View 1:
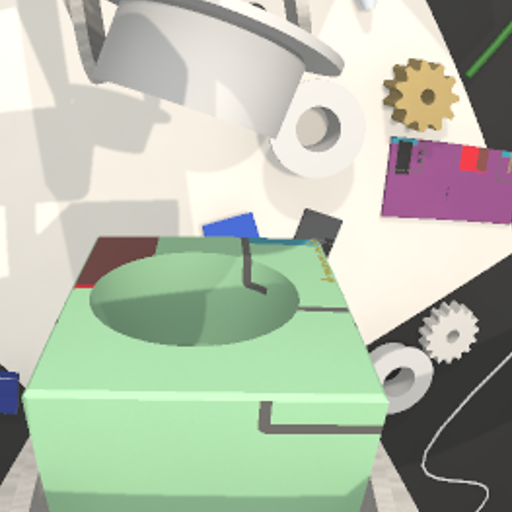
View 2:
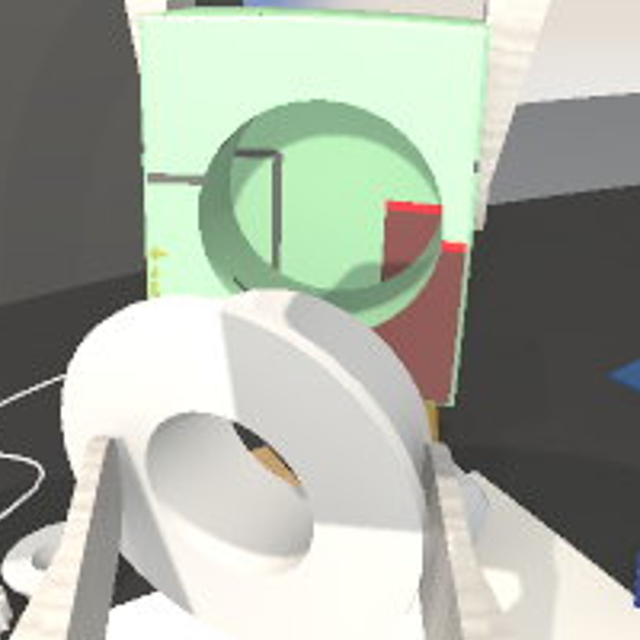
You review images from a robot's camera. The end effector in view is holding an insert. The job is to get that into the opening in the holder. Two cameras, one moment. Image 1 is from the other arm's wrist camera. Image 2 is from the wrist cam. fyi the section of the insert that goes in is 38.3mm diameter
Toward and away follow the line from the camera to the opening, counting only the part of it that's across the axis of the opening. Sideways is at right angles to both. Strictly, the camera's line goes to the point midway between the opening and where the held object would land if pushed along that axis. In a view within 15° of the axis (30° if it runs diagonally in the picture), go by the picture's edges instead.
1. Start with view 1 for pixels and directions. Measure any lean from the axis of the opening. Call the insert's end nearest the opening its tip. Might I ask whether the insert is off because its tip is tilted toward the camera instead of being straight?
Yes

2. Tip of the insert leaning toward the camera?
Yes

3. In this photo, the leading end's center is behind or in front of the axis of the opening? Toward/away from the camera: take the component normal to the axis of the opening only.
Behind

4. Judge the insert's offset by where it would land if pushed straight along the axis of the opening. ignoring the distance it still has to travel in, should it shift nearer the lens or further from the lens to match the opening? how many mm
nearer the lens, 18.7 mm

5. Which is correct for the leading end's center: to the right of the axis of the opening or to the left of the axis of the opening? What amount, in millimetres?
Left, 2.0 mm

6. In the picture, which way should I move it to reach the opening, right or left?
right

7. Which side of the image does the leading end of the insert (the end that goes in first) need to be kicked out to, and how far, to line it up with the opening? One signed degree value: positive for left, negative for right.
-20°

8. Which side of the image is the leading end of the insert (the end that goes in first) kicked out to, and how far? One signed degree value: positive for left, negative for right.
20°
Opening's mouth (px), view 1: [194, 291]
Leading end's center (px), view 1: [184, 105]
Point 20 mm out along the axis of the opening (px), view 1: [195, 189]
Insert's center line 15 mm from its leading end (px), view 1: [211, 37]
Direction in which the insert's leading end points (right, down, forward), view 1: [-0.35, 0.82, 0.44]
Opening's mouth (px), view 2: [318, 221]
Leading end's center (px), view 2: [300, 418]
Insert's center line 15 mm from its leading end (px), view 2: [243, 479]
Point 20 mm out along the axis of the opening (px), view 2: [299, 258]
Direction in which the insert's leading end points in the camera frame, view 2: [0.48, -0.57, 0.66]
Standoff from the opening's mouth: 32.5 mm
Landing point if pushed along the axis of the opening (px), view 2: [330, 330]
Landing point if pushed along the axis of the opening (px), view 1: [184, 254]

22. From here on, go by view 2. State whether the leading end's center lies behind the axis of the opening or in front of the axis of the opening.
Behind

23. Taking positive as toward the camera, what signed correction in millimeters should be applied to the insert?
+16.7 mm

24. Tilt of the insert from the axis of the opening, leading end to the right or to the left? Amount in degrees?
Right, 16 deg

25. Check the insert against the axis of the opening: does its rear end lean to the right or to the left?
Left
